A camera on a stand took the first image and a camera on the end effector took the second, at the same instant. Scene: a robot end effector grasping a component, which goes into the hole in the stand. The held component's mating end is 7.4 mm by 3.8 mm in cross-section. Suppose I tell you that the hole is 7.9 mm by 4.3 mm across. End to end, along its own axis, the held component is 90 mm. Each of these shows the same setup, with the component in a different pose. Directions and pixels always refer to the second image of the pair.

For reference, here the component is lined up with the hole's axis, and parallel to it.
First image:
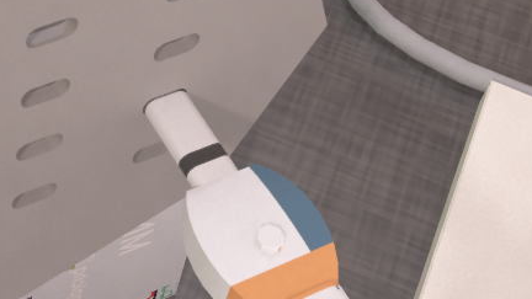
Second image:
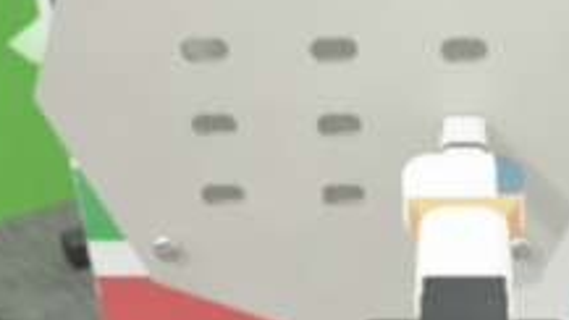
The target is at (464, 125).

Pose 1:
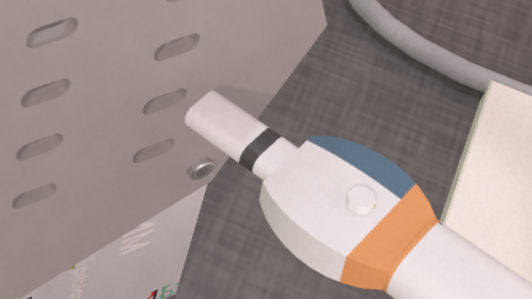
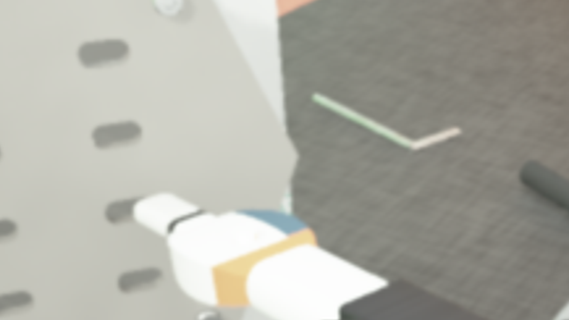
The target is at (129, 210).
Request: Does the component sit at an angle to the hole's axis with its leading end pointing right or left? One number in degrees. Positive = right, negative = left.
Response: -20
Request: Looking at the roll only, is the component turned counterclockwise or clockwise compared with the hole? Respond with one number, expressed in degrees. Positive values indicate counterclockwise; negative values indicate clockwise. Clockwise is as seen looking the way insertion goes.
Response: 1
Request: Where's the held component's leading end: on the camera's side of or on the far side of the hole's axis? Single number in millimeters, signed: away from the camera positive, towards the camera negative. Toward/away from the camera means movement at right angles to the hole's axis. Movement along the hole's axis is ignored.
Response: -1.1
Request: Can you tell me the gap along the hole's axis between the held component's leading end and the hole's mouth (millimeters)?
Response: 4.1 mm

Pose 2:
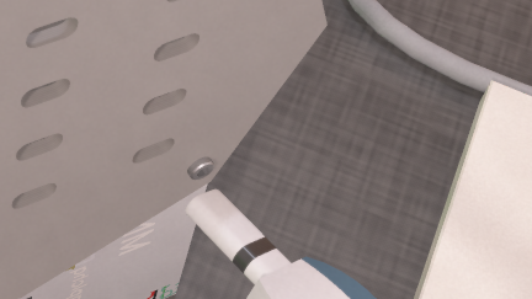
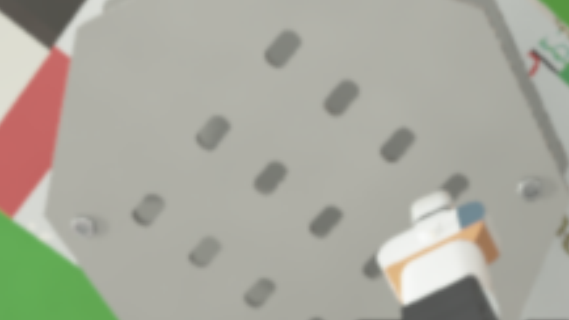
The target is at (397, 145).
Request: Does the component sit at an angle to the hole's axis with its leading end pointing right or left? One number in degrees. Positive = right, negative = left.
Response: -5
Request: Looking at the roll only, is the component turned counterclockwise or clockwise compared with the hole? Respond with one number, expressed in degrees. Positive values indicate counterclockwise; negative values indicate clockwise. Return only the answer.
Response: -23
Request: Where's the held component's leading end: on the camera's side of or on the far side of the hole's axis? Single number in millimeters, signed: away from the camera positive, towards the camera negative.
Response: 4.3
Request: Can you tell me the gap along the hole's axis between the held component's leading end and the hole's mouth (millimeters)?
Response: 13.5 mm

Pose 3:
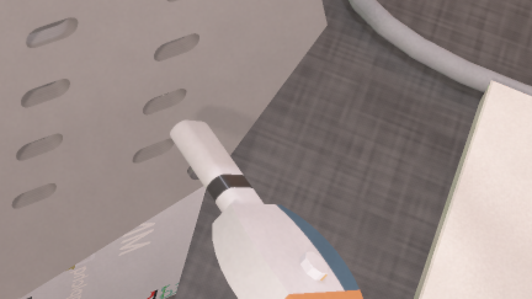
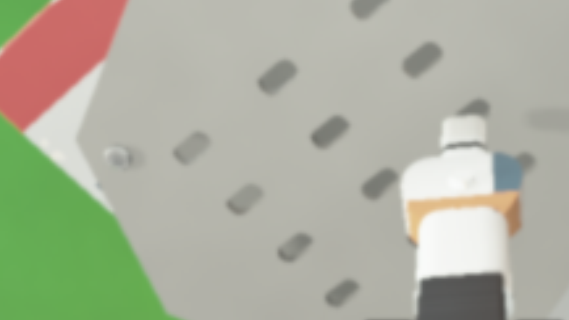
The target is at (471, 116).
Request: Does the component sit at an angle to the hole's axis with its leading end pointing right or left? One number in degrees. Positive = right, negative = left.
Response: 0
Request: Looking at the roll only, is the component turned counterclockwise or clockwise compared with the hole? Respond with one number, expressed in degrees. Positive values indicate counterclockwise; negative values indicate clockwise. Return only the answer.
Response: -34
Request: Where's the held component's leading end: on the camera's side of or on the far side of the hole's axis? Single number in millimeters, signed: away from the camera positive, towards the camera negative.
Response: -1.4
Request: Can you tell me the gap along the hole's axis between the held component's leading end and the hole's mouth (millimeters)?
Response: 7.0 mm
